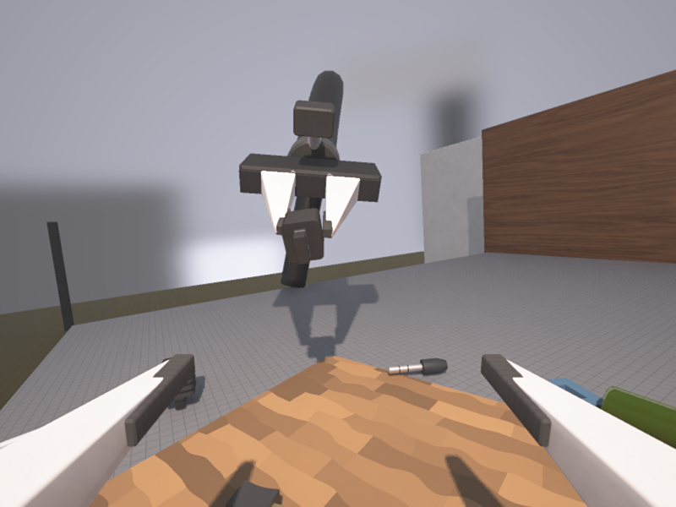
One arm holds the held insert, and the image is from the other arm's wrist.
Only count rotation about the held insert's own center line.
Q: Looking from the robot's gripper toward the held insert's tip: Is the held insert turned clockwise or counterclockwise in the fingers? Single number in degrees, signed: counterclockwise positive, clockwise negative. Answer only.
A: -12.2
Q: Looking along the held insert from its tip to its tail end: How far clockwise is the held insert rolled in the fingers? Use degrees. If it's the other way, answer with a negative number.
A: -12.2
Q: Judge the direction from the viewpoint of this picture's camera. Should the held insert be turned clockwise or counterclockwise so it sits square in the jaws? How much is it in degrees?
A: 12.2° clockwise
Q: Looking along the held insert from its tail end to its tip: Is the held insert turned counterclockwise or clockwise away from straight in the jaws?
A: clockwise
